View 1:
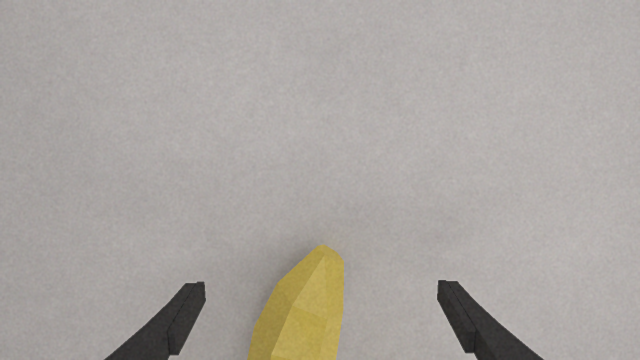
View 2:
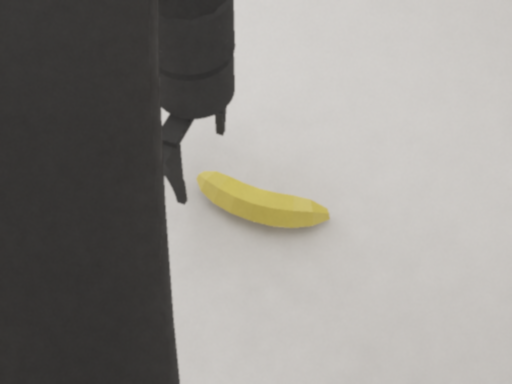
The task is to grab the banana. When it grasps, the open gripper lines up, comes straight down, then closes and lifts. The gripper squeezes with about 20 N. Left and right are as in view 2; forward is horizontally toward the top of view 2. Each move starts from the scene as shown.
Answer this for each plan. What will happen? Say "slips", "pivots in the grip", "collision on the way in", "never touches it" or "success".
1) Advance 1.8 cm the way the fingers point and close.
slips
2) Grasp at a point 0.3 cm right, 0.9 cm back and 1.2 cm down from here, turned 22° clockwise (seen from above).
slips
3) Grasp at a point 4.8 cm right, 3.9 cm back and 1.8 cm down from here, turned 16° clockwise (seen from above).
success
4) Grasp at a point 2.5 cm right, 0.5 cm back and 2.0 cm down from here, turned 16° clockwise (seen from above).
success
